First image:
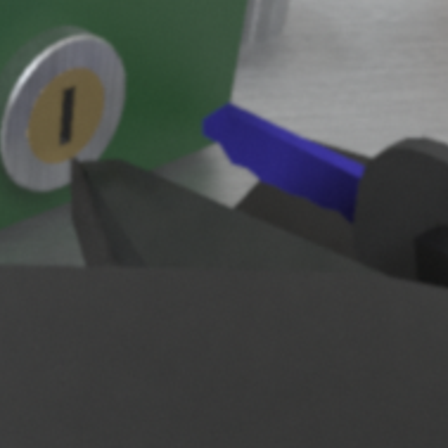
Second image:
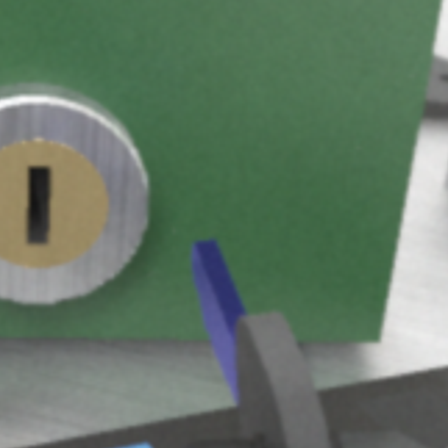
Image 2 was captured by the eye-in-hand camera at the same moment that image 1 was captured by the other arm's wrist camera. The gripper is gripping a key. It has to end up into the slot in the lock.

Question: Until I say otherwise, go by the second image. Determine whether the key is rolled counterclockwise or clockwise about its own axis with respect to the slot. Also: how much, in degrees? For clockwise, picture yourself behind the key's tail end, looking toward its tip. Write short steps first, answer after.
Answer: Across its tip, its midline runs from (192, 268) to (213, 265)
Matched to the slot, that would run from (192, 266) to (213, 267)
So it's rolled about 10° counterclockwise
Answer: counterclockwise, 10°

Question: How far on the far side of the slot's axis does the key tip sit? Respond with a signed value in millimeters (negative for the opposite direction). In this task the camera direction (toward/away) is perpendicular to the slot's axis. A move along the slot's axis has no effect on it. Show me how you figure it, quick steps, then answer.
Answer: The second image: tip at (202, 266), slot at (38, 205)
The first image: tip at (208, 124), slot at (66, 116)
Let g be the gap along the axis, d the offset away from the second image's camera, and s the offset to the right in the second image
s ≈ 14.6 mm
In the second image it looks 9.2 mm out along the axis: 0.42 g + 0.9 d - 0.09 s = 9.2
In the first image it looks 18.6 mm out along the axis: 0.76 g + 0.53 d + 0.37 s = 18.6
Solving: g = 13.7 mm, d = 5.3 mm
Answer: +5.3
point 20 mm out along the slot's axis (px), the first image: (166, 171)
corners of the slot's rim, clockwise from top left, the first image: (62, 89), (75, 85), (70, 142), (58, 146)
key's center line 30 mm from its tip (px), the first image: (379, 210)
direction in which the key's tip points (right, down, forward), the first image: [-0.65, -0.45, 0.61]
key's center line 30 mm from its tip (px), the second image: (261, 415)
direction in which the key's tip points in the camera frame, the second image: [-0.28, -0.60, 0.75]
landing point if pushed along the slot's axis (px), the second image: (180, 211)
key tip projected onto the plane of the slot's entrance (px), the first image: (142, 90)

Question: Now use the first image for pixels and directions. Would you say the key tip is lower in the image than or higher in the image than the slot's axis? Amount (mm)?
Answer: higher, 8.6 mm

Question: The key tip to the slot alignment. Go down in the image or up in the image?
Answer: down
